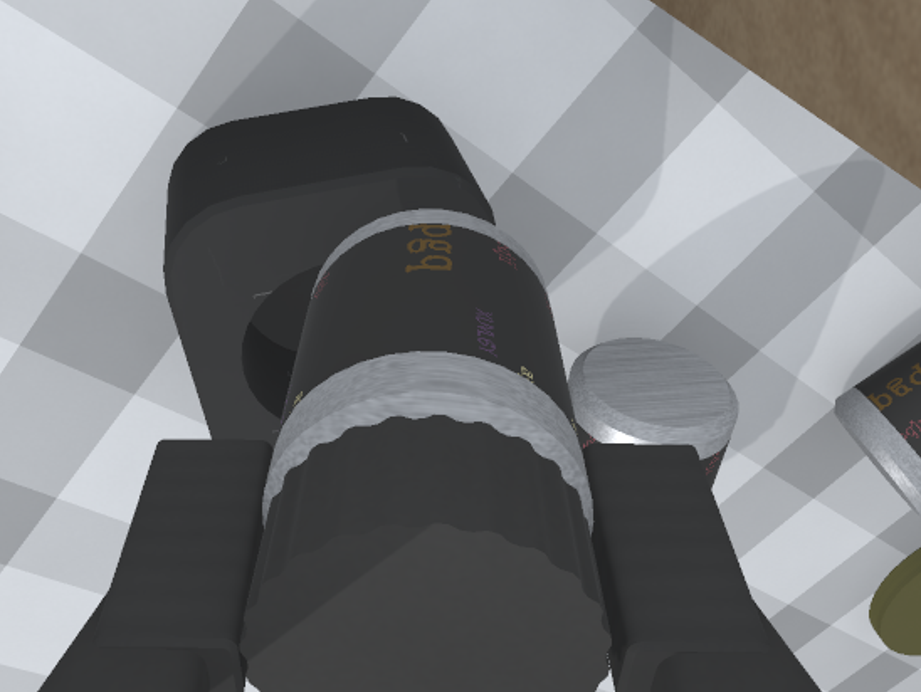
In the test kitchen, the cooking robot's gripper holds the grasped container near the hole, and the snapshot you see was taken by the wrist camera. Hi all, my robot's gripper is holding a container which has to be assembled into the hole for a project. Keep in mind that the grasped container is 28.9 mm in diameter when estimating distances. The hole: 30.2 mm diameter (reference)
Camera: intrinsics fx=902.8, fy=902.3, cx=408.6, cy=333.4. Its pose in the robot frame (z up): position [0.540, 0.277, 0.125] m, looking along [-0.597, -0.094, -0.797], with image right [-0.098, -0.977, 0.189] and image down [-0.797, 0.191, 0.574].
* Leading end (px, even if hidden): [429, 310]
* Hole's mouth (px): [351, 352]
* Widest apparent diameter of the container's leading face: 202 px
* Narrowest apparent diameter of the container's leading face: 174 px
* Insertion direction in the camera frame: [-0.19, -0.57, 0.80]
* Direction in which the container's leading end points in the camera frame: [0.03, -0.52, 0.85]
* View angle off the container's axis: 30 degrees
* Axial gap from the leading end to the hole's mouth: 11.0 mm
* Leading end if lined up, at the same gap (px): [362, 402]
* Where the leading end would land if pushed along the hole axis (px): [412, 265]
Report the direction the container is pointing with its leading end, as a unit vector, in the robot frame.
[-0.09, -0.21, -0.97]
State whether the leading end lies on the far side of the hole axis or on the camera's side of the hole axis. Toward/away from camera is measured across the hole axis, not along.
Camera's side
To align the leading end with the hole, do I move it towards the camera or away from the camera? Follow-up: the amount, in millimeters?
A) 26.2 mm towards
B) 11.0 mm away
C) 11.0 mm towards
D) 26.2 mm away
B
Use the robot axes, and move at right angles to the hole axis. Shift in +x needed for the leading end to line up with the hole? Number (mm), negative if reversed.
-12.3
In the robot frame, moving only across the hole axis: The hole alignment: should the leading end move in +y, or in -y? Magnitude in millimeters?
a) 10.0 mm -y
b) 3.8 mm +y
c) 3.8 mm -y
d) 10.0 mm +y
d
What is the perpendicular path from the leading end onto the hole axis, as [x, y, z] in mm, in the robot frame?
[-12.3, 10.0, 0.0]
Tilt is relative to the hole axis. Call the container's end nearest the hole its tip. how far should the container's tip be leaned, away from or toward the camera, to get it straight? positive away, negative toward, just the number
-7°
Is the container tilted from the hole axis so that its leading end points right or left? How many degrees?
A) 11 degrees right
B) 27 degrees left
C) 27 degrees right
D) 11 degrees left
A
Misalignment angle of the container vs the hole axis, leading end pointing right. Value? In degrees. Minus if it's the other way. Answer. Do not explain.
11
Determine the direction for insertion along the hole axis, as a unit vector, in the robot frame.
[0.00, 0.00, -1.00]
